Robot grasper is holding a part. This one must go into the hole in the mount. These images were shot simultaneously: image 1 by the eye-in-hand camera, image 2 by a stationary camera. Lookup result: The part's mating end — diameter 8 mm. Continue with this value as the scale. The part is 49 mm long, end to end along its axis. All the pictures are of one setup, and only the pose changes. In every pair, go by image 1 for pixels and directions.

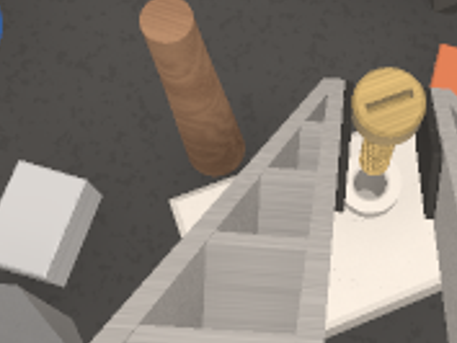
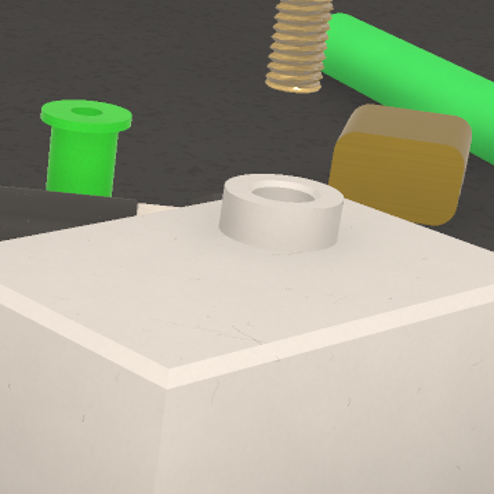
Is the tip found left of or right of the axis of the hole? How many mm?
0.0 mm

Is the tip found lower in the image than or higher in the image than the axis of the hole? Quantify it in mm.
2.0 mm higher

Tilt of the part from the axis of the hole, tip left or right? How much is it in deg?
0°

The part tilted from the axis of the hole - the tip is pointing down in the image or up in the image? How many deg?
0°

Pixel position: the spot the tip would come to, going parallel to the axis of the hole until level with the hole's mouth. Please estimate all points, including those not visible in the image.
[370, 175]

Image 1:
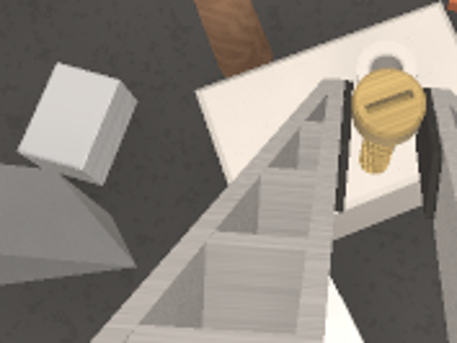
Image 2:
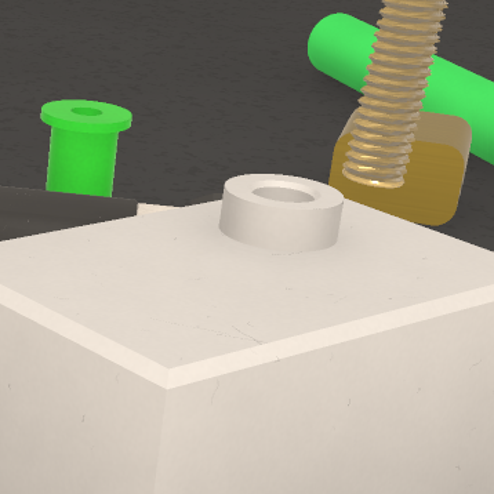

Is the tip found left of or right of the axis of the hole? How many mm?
3.2 mm left

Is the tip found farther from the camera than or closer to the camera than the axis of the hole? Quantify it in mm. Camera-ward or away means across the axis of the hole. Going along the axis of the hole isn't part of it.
29.2 mm closer

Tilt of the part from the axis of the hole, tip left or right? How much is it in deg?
4° left

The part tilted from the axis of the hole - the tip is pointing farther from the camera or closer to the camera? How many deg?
0°

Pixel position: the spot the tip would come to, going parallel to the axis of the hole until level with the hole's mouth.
[374, 170]
